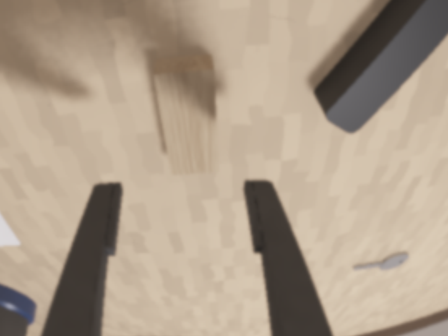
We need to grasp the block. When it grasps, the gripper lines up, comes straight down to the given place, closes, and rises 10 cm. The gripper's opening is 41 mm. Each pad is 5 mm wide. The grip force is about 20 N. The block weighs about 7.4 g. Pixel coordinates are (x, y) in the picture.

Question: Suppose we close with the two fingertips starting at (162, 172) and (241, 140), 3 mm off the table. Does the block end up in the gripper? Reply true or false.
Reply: false
